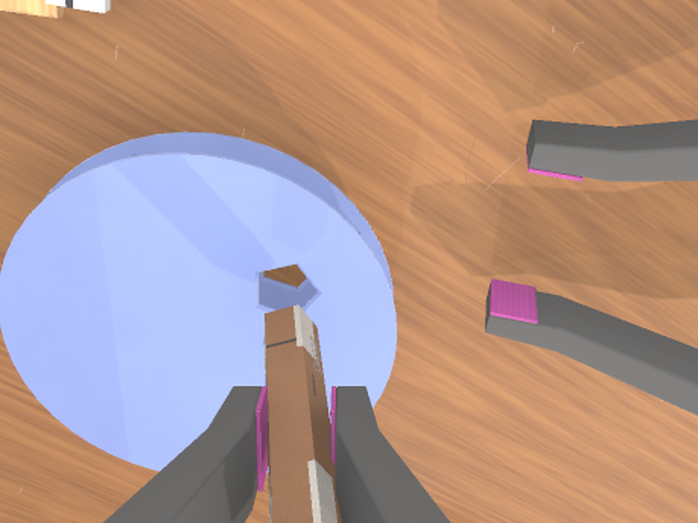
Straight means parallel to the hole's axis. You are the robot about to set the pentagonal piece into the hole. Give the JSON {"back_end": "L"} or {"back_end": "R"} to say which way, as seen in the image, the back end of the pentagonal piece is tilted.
{"back_end": "R"}
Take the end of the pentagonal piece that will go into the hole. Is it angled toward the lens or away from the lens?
Toward the lens
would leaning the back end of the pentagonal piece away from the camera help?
no
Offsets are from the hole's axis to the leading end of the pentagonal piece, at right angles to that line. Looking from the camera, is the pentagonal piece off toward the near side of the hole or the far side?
Far side
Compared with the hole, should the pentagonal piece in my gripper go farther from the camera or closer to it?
It should go closer to the camera.
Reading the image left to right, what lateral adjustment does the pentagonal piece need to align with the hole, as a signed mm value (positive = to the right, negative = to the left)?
-2 mm
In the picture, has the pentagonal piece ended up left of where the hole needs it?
No
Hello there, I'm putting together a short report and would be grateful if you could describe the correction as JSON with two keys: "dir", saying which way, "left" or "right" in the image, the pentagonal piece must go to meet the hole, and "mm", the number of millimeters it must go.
{"dir": "left", "mm": 2}
